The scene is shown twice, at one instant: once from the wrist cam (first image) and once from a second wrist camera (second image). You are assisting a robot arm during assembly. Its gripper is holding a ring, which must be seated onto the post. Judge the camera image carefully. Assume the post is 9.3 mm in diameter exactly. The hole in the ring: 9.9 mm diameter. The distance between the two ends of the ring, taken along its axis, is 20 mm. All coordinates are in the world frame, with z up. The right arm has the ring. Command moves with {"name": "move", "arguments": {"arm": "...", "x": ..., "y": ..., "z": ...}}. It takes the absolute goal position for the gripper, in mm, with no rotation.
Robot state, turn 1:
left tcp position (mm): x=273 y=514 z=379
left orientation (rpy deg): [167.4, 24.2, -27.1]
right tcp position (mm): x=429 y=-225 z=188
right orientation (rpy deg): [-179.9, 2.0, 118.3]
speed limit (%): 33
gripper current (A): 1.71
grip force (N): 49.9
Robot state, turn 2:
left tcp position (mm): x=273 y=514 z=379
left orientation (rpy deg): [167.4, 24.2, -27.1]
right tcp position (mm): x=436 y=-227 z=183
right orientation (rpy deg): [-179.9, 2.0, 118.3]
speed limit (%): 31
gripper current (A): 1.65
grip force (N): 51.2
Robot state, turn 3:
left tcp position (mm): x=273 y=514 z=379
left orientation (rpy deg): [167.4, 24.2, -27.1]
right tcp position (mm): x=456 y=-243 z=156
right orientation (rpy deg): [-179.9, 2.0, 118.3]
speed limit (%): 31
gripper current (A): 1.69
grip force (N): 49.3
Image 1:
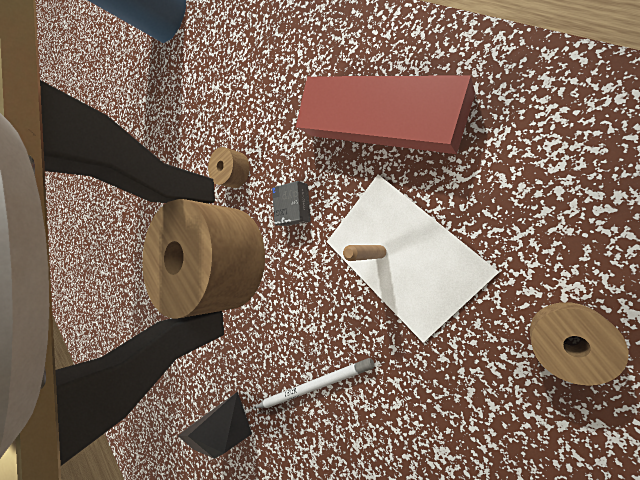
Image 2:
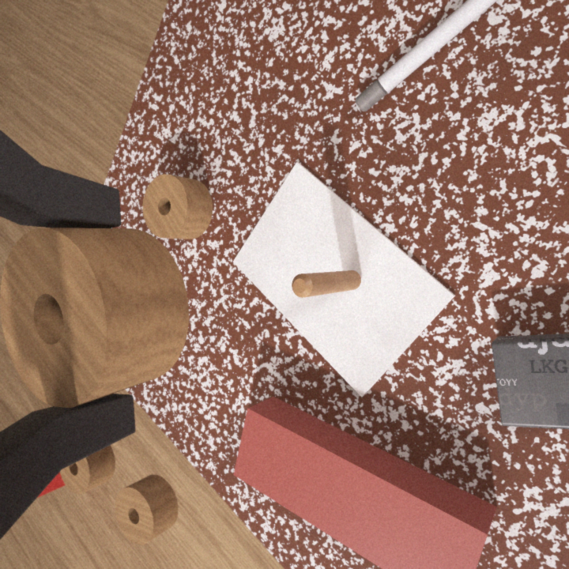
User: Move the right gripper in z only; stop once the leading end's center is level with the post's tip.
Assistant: {"name": "move", "arguments": {"arm": "right", "x": 456, "y": -243, "z": 74}}

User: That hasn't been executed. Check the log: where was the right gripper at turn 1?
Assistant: x=429 y=-225 z=188

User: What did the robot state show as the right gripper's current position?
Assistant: x=456 y=-243 z=156

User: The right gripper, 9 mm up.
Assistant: {"name": "move", "arguments": {"arm": "right", "x": 456, "y": -243, "z": 165}}
